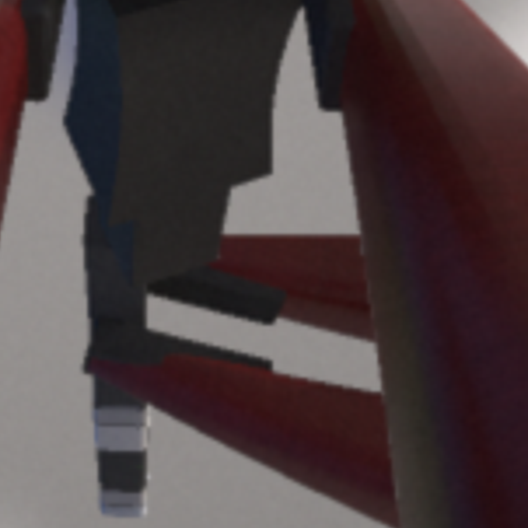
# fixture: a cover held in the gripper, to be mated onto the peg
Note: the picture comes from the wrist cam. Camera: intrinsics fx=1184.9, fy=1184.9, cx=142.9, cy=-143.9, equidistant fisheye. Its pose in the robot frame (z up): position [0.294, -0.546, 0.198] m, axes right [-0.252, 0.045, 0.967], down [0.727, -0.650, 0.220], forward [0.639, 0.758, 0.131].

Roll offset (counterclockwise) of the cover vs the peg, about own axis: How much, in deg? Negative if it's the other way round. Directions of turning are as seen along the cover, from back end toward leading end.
24
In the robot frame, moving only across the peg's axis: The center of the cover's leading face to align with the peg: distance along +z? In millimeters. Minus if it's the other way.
-6.6
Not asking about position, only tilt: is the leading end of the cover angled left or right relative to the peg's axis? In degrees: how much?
2° left
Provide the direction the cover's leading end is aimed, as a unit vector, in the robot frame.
[0.98, 0.02, 0.21]
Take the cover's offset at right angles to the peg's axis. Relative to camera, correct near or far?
Far
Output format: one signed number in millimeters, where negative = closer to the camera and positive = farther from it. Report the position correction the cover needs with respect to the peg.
7.8
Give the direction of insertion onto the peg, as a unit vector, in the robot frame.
[0.97, 0.00, 0.25]
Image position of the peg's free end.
(116, 220)
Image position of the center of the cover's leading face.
(157, 236)
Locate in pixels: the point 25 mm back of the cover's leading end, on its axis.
(166, 144)
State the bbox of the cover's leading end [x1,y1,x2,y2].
[95, 184, 220, 290]
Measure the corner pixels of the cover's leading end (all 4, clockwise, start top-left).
(95, 212), (182, 184), (220, 260), (129, 290)
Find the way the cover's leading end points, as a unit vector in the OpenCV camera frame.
[-0.04, 0.75, 0.66]
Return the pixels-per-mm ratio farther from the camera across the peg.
5.2
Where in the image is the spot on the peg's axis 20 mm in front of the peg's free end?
(114, 150)
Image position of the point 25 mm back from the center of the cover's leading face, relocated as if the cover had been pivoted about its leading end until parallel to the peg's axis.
(159, 142)
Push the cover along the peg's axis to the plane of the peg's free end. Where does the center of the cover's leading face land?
(156, 262)
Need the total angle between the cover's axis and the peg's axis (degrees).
3
